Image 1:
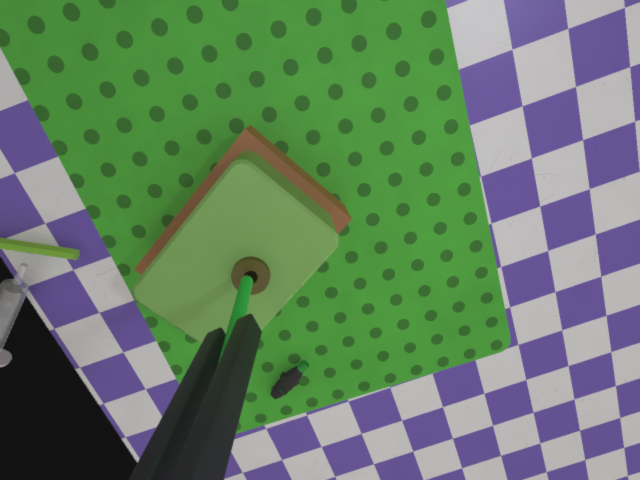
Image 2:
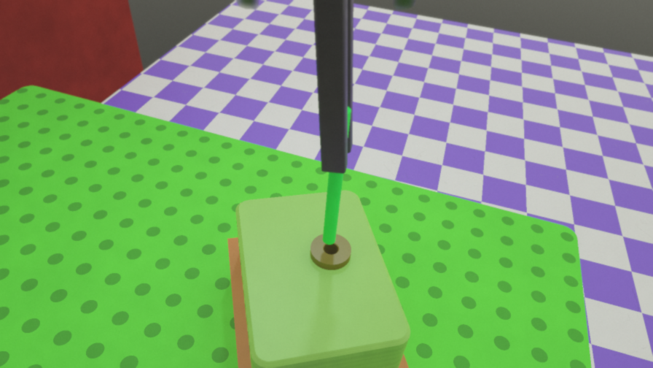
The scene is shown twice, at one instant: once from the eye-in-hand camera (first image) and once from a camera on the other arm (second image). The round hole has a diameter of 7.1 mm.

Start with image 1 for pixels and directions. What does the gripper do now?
Move the gripped round peg 1.4 mm right and 0.5 mm away from the camera. Then slide it straight in.
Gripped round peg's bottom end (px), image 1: [246, 281]
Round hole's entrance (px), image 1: [250, 277]
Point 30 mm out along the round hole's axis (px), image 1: [244, 304]
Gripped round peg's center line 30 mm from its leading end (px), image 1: [239, 310]
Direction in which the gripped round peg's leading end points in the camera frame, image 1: [-0.06, -0.32, 0.94]
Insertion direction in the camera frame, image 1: [-0.06, -0.32, 0.94]
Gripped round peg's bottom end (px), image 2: [329, 239]
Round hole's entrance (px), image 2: [330, 248]
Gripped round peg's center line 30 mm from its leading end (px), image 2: [334, 192]
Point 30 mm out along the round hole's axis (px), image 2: [336, 203]
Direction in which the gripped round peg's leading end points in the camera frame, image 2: [-0.07, 0.74, 0.67]
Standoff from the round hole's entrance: 6.6 mm
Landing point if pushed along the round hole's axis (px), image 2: [328, 248]
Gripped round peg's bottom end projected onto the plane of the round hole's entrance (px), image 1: [248, 275]
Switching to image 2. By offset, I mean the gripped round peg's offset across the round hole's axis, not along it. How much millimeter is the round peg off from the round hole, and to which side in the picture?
1.4 mm to the left
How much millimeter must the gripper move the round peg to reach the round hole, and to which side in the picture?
1.4 mm to the right
